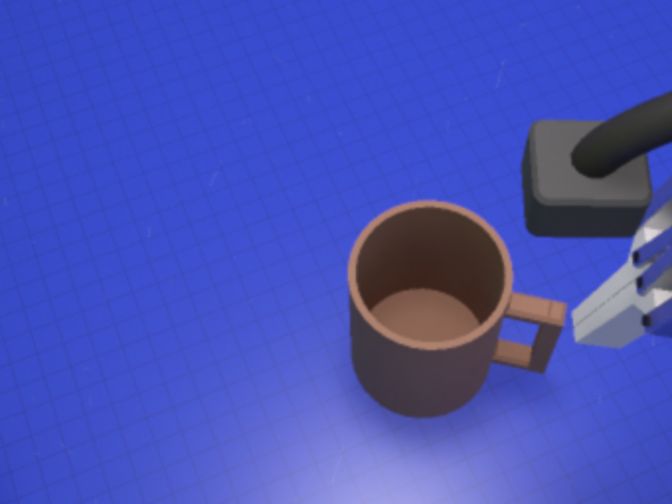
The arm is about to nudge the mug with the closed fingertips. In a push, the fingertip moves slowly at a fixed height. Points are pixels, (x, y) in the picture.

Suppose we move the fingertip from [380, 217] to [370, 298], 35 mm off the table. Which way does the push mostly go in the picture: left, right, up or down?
down

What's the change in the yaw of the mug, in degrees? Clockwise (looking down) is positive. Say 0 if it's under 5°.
-17
